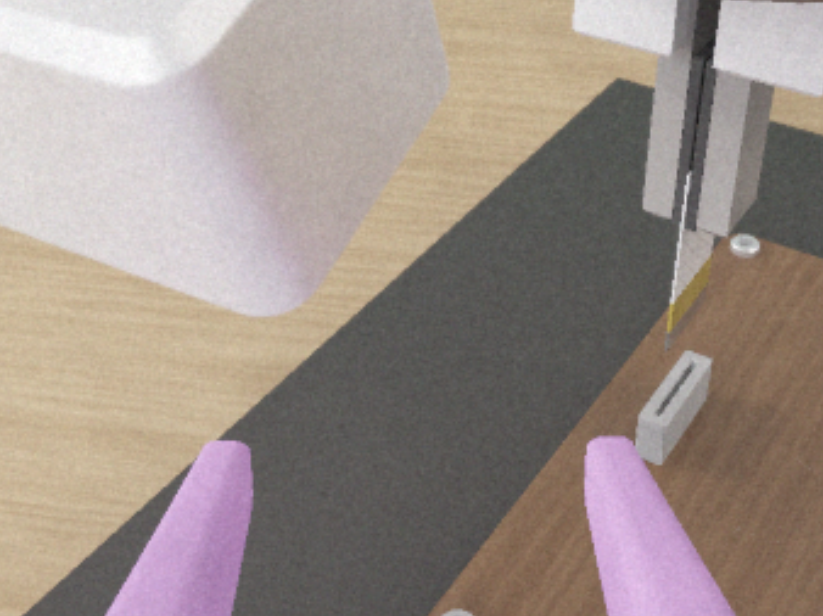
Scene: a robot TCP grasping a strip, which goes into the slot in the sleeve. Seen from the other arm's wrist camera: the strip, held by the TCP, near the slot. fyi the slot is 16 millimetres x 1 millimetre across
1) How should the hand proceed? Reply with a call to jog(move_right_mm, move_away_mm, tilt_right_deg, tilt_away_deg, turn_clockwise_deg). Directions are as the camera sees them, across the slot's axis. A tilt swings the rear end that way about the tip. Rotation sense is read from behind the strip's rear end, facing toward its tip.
jog(0.0, 0.0, 0, 0, 0)

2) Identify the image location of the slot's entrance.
(676, 386)

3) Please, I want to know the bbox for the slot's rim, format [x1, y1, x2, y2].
[654, 359, 697, 415]

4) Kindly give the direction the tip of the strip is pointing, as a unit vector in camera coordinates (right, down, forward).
[0.00, 0.82, 0.58]

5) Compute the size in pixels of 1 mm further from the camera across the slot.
3.9

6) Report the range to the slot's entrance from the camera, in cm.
21.5 cm

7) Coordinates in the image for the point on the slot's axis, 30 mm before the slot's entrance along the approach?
(696, 247)

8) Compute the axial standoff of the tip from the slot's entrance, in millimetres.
13.9

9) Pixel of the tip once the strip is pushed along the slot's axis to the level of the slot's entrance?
(676, 386)

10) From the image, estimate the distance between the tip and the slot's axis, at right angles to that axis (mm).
0.0
